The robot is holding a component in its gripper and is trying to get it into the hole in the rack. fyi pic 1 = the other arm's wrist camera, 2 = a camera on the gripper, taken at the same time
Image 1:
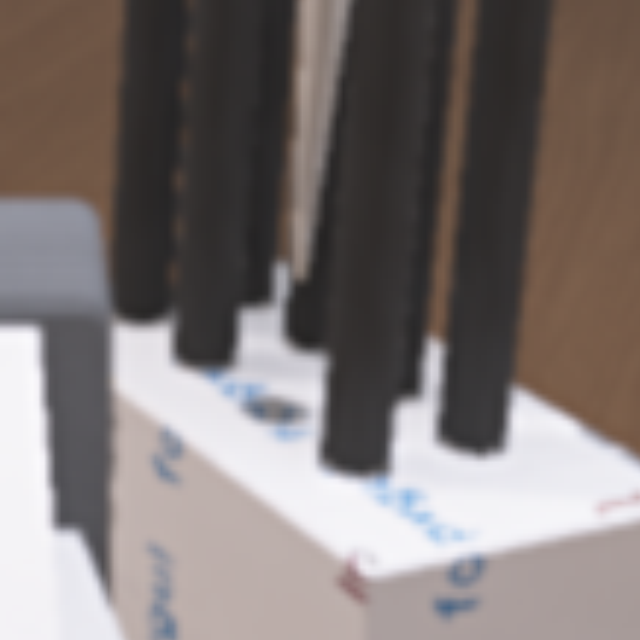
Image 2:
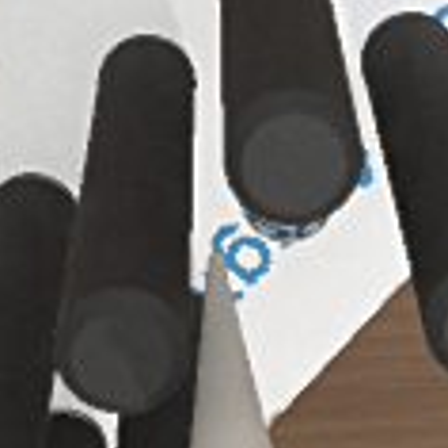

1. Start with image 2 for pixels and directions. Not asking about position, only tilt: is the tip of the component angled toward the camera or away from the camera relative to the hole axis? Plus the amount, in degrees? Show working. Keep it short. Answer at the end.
If it were straight, the component would be seen about 21° from end-on
It's seen about 19° from end-on
Its back end leans 21 - 19 = 2° toward the camera, so its tip points away from the camera
=> away, 2°
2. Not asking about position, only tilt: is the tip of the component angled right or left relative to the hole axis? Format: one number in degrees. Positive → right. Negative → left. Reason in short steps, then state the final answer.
Tip at (215, 259)
30 mm back along its center line: (229, 427)
If it were straight, that would be at (217, 439)
The difference has a component of 12.4 px right
At about 16.55 px/mm, that's 12.4 / 16.55 = 0.7 mm
Its back end leans asin(0.7 / 30) = 1° that way, so its tip points left
=> -1
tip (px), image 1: (298, 277)
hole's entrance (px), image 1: (275, 410)
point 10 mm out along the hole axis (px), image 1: (282, 322)
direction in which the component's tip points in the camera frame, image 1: [-0.06, 0.95, 0.30]
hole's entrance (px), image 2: (287, 197)
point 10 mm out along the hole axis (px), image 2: (292, 242)
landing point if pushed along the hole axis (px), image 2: (215, 200)
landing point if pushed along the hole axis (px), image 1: (289, 391)
